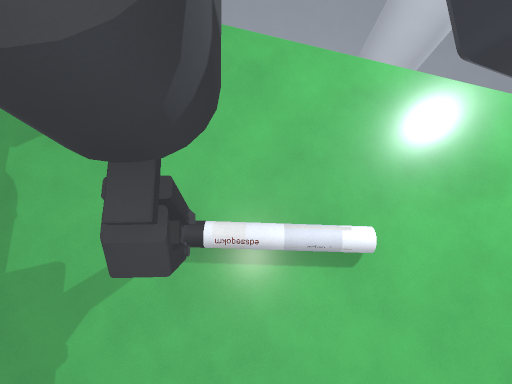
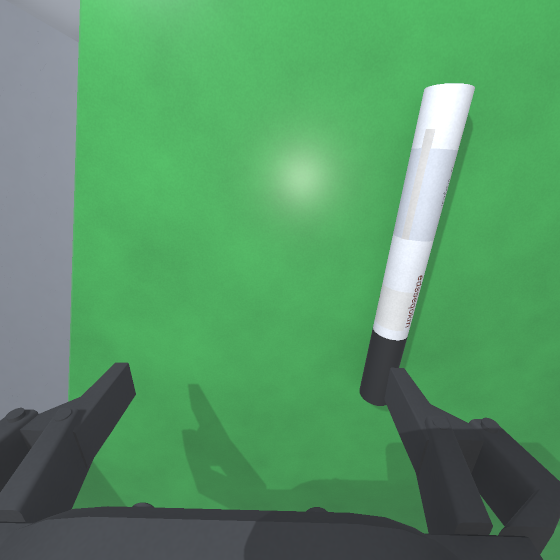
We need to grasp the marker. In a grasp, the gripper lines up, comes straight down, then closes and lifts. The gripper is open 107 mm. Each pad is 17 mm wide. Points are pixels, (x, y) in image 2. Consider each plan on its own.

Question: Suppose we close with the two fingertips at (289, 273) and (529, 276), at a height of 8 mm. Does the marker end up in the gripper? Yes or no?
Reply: Yes

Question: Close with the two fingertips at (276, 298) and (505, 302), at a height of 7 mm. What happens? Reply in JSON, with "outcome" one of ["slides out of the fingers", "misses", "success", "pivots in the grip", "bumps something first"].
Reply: {"outcome": "success"}

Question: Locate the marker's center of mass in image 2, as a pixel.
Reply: (403, 274)

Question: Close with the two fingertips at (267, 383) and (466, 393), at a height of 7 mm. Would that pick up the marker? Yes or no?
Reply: Yes

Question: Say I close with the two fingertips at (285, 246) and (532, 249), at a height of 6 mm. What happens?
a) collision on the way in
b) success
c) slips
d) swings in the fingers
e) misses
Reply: b

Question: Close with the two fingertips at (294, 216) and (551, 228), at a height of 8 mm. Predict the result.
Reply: It's held firmly, and lifts cleanly.
